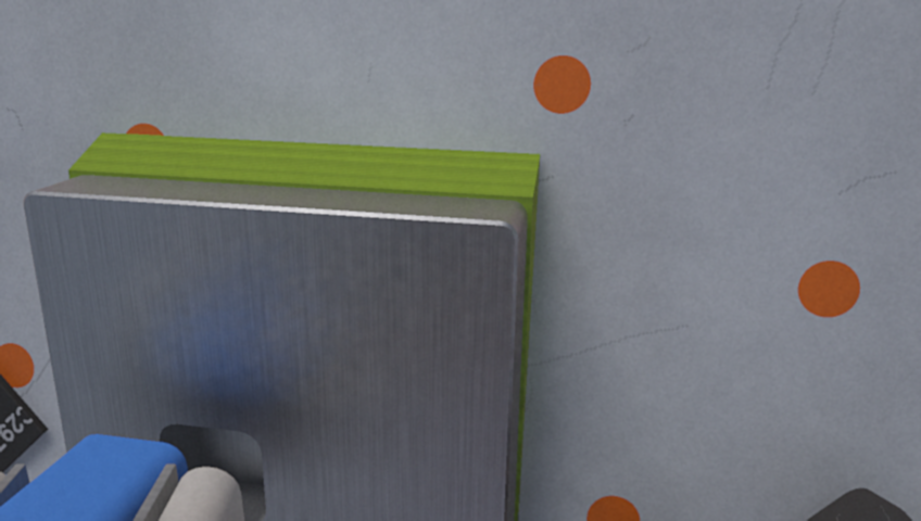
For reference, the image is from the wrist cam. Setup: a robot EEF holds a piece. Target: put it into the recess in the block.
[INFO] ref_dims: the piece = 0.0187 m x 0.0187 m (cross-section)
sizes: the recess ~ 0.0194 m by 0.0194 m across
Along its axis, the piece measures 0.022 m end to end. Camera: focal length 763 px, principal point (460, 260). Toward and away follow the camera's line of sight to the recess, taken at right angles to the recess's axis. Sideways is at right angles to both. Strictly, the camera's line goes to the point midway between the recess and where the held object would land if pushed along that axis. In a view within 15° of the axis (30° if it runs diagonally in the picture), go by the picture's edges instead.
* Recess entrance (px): (212, 475)
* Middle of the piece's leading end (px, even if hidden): (139, 486)
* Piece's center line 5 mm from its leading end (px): (121, 504)
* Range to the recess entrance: 14.7 cm
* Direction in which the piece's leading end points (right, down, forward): [0.19, -0.31, 0.93]
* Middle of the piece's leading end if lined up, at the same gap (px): (178, 515)
